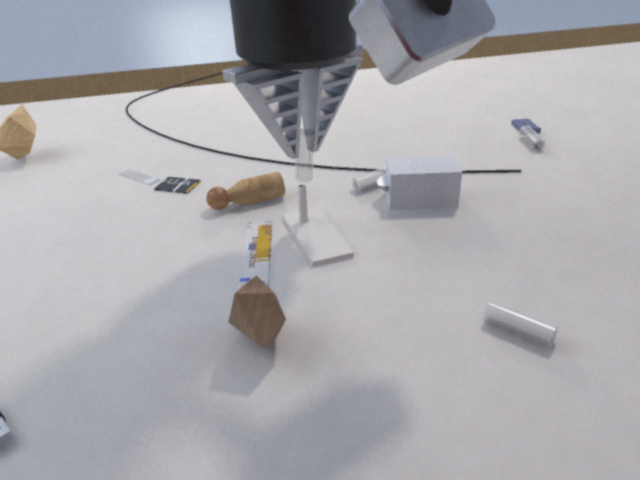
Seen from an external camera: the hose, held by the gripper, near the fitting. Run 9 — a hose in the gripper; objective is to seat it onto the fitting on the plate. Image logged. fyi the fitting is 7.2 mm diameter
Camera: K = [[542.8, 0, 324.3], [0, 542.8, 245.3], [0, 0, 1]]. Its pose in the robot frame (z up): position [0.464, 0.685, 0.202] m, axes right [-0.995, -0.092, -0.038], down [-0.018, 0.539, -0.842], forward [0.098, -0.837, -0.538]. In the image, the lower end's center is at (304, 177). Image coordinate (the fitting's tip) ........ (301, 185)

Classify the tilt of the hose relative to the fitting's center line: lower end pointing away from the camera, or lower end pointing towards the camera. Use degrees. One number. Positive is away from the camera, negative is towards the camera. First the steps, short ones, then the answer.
If it were straight, the hose would be seen about 65° from end-on
It's seen about 55° from end-on
Its top leans 65 - 55 = 10° towards the camera, so its lower end points away from the camera
Answer: 10

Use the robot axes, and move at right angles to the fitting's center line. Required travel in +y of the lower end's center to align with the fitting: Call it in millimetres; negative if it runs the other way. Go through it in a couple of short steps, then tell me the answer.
Move right ≈ -2.2 mm, along [-0.99, -0.15, 0.00]
Move away from the camera ≈ -1.6 mm, along [0.15, -0.99, 0.00]
y: -2.2 × -0.15 + -1.6 × -0.99 = 1.9 mm
Answer: 1.9

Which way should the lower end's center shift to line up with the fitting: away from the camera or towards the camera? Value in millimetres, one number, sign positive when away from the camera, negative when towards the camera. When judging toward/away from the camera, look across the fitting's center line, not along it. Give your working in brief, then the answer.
Lower end at (304, 177), fitting at (301, 185)
Gap along the axis ≈ 5.4 mm
Pushed straight on, it lands at (304, 184)
Its miss has a component of 1.0 px away from the camera
Scale that way ≈ 0.63 px/mm
Offset = 1.0 / 0.63 = 1.6 mm
Answer: -1.6

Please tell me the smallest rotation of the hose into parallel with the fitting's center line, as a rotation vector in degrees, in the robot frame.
[10, 5, 0]

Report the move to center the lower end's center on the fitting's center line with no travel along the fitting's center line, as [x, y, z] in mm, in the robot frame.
[1.9, 1.9, 0.0]

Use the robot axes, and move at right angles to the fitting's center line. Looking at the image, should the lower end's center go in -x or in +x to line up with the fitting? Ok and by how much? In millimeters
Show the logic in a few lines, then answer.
Move right ≈ -2.2 mm, along [-0.99, -0.15, 0.00]
Move away from the camera ≈ -1.6 mm, along [0.15, -0.99, 0.00]
x: -2.2 × -0.99 + -1.6 × 0.15 = 1.9 mm
Answer: 1.9 mm +x
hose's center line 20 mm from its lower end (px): (304, 153)
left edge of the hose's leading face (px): (295, 177)
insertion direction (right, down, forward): [0.04, 0.84, 0.54]
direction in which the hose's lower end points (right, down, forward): [-0.03, 0.74, 0.68]
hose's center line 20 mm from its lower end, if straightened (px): (302, 151)
